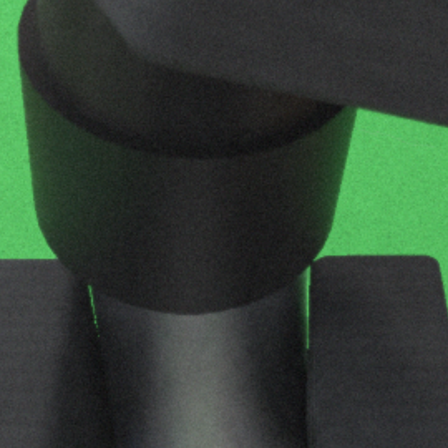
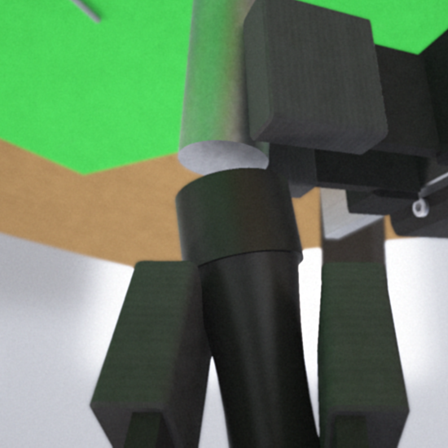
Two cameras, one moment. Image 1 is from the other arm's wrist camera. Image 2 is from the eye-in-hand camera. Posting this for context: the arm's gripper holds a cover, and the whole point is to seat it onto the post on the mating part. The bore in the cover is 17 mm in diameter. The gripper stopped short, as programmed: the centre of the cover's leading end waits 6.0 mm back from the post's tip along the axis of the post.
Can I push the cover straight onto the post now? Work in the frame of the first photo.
No. Tilt the cover's back end 5 degrees left and 11 degrees away from the camera, pivoting on its leading end. Move the cover 2 mm away from the camera. Then slide it straight on.
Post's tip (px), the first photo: x=196, y=233
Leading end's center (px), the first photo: x=186, y=190
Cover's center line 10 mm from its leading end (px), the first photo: x=192, y=85
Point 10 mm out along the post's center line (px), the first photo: x=188, y=124
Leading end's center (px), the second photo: x=232, y=193
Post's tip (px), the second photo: x=223, y=160
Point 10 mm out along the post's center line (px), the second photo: x=220, y=212
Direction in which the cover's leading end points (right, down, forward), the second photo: [-0.19, -0.91, 0.36]
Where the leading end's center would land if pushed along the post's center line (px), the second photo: x=234, y=163
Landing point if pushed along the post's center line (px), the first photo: x=191, y=253

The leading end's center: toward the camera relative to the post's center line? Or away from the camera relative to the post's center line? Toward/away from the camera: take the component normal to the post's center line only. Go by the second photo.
Away
